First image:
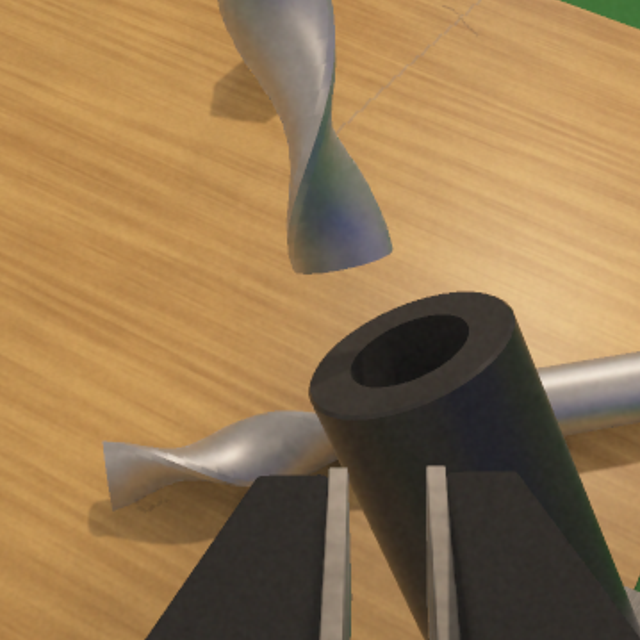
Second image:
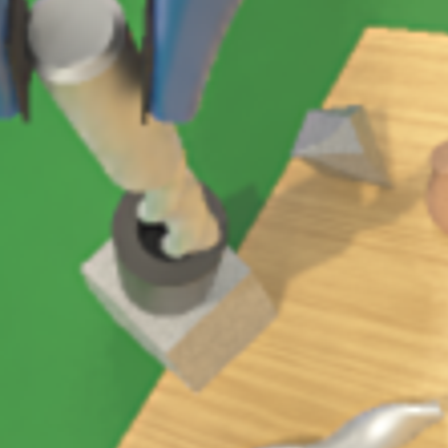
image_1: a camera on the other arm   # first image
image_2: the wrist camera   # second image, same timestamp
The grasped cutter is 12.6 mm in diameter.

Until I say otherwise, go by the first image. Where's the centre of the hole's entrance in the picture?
[409, 349]

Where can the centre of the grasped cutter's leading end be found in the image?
[343, 260]

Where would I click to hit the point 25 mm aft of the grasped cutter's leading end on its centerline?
[292, 67]

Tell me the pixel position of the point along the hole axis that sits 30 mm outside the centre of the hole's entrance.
[313, 130]

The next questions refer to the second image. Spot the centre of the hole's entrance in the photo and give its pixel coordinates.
[170, 228]

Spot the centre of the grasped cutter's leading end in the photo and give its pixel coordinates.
[191, 239]

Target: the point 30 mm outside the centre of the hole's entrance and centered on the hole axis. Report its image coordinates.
[172, 196]

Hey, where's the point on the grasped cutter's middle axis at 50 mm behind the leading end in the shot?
[157, 179]

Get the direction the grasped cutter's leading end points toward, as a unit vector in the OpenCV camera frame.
[0.18, 0.31, 0.93]

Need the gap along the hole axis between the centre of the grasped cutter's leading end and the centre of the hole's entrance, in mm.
11.8 mm

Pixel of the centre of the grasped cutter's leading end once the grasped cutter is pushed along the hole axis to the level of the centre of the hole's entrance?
[189, 249]

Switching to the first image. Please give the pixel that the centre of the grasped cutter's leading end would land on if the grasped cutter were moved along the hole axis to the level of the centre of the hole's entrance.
[379, 340]

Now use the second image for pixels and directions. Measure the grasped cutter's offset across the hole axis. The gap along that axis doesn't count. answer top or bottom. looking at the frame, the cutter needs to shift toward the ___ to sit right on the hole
top

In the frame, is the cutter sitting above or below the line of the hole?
Below

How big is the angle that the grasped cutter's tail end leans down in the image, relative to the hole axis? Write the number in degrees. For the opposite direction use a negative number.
0

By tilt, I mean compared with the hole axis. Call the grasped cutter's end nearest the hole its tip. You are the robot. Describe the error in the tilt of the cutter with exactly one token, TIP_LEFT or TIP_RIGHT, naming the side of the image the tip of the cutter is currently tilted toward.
TIP_RIGHT

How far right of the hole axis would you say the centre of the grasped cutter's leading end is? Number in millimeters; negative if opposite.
4.4

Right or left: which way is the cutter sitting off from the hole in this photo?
right

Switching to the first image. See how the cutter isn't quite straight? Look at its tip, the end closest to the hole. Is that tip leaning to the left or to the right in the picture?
Left

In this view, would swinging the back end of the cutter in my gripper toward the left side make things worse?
No

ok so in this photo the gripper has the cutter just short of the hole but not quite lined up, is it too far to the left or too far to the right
too far to the left

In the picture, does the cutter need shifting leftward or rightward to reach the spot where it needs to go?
It needs shifting rightward.

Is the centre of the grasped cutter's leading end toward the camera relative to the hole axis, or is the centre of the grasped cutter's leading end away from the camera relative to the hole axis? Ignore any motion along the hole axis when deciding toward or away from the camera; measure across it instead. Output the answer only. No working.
Away

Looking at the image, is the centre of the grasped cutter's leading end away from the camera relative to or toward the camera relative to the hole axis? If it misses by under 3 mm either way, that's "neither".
Away
